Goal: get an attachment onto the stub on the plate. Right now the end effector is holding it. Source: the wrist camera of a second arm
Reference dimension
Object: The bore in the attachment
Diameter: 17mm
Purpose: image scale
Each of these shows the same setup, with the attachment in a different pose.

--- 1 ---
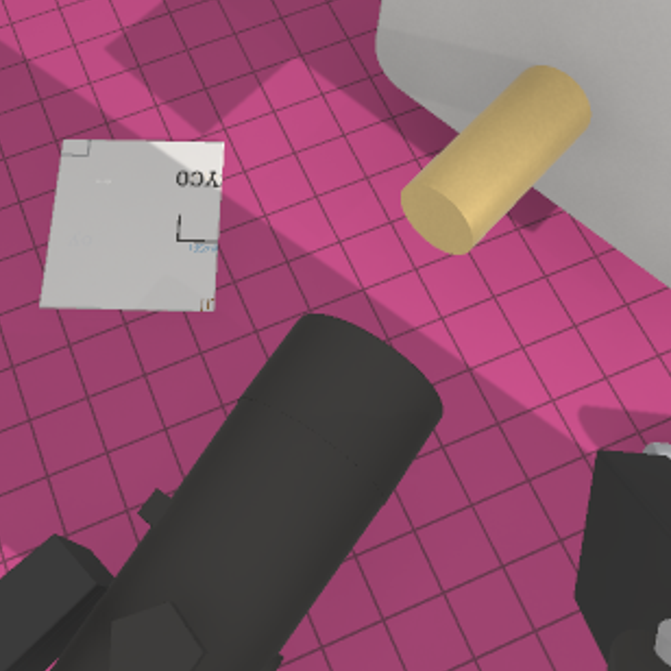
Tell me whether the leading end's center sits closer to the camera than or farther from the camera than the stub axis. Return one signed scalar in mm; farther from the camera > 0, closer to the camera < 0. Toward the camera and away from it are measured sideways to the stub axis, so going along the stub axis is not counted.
-3.4
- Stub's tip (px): [435, 220]
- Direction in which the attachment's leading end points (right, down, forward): [0.58, -0.77, 0.28]
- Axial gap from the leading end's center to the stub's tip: 28.9 mm

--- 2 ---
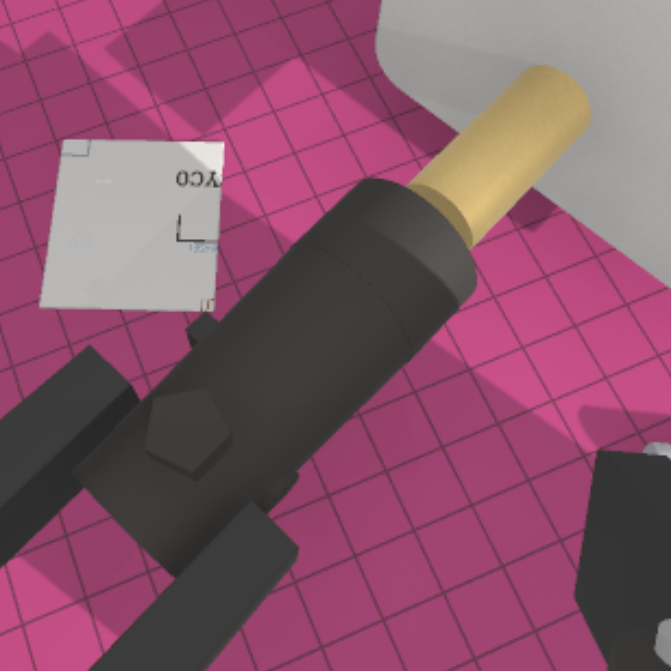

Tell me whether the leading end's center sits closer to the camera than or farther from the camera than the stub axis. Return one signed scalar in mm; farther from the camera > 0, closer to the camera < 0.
-0.1
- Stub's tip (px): [435, 220]
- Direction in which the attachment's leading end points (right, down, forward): [0.69, -0.68, 0.24]
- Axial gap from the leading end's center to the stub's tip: 5.9 mm

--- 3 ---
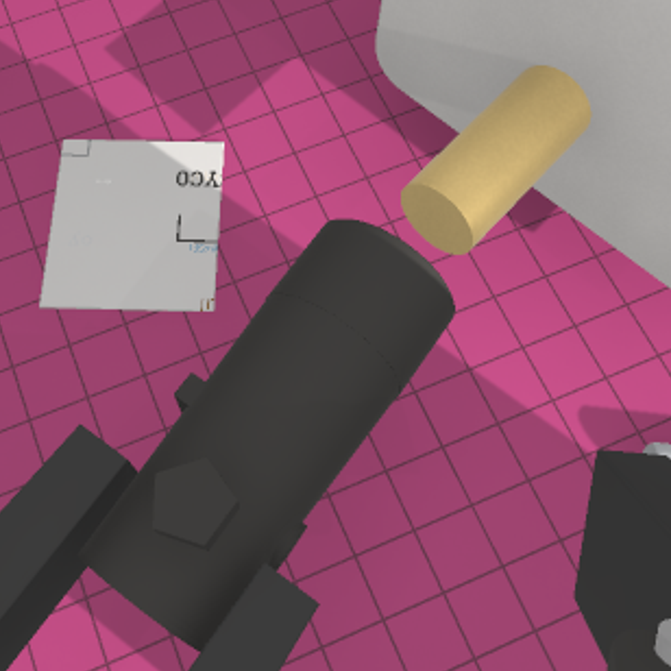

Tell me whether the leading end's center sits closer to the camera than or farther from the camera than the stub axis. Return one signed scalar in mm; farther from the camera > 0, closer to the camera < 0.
2.4
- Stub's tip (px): [435, 220]
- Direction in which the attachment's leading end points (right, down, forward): [0.59, -0.76, 0.28]
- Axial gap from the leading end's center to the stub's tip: 12.7 mm

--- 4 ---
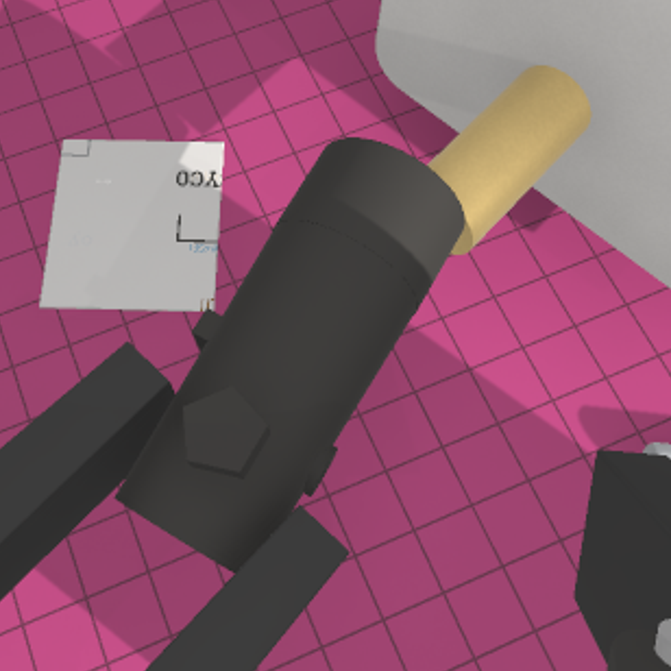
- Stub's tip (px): [435, 220]
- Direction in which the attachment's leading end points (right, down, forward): [0.51, -0.83, 0.23]
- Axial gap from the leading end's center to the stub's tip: 3.2 mm

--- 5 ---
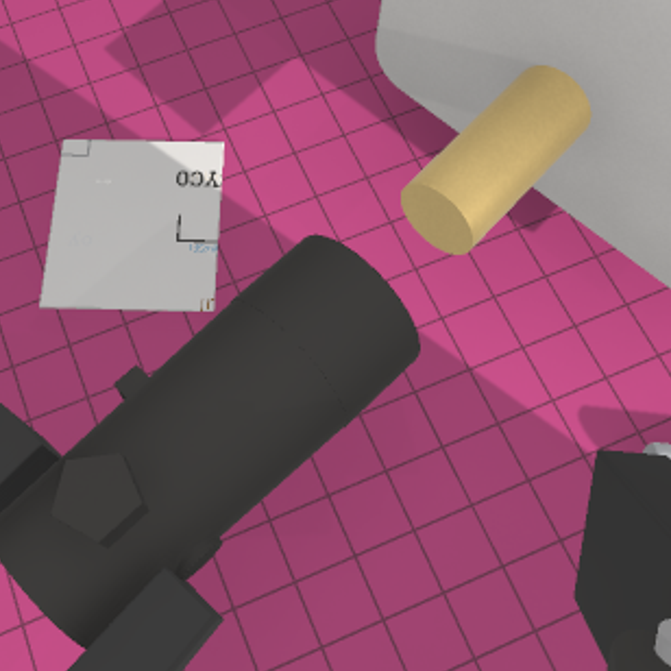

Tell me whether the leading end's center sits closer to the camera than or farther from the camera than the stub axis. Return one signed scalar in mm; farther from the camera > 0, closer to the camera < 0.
-0.5
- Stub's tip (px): [435, 220]
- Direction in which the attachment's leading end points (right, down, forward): [0.73, -0.64, 0.24]
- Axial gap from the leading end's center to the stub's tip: 20.6 mm

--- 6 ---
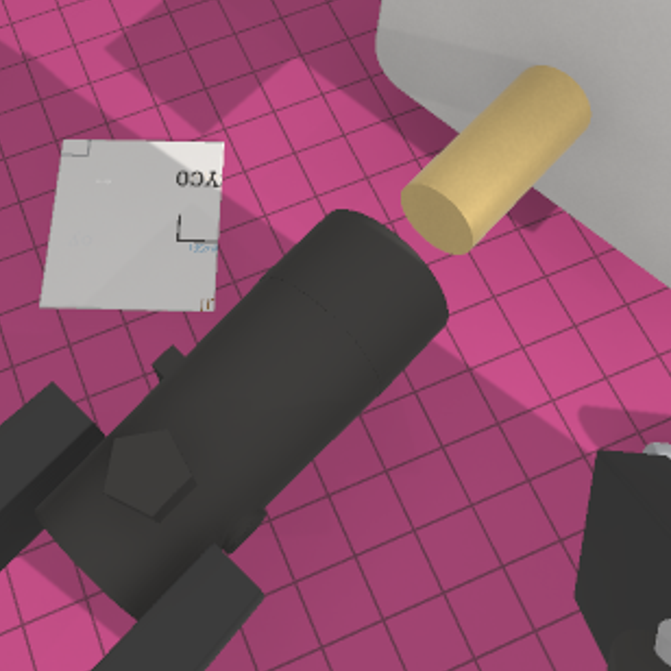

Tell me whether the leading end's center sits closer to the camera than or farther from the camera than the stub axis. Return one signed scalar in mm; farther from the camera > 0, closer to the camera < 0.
0.0
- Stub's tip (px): [435, 220]
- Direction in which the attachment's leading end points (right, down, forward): [0.69, -0.68, 0.24]
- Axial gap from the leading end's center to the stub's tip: 13.5 mm

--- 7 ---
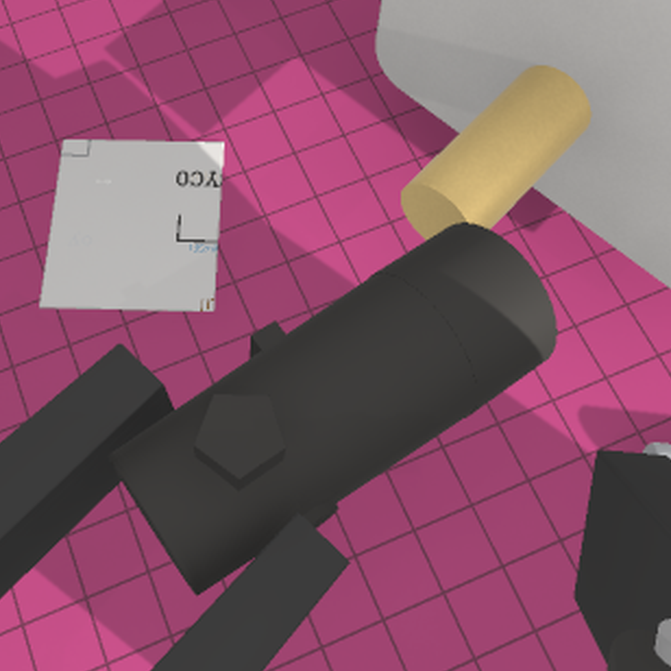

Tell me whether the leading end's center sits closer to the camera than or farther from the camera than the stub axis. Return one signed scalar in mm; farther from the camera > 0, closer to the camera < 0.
-2.8
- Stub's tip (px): [435, 220]
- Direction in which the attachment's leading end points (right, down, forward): [0.81, -0.52, 0.27]
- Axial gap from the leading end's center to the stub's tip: 4.5 mm

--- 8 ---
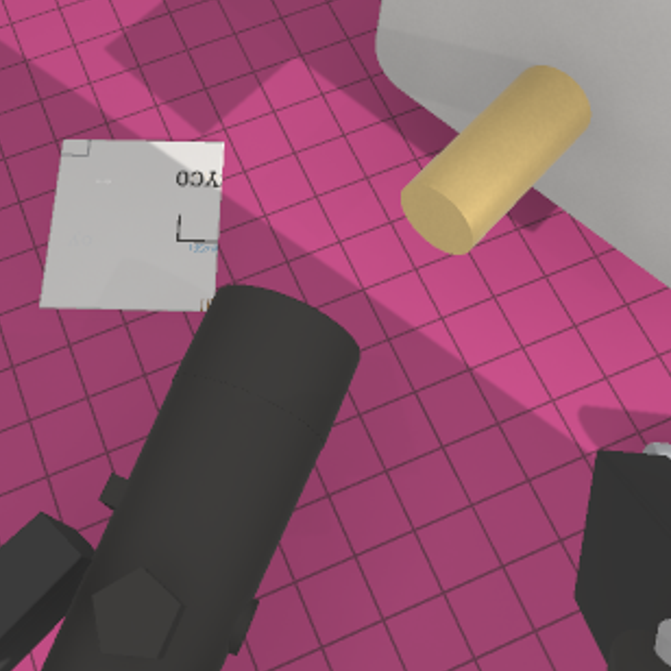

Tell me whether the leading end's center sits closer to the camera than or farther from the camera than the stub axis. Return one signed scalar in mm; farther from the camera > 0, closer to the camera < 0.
6.4
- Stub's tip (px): [435, 220]
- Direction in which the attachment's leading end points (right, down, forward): [0.40, -0.86, 0.31]
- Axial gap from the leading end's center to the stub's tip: 30.8 mm
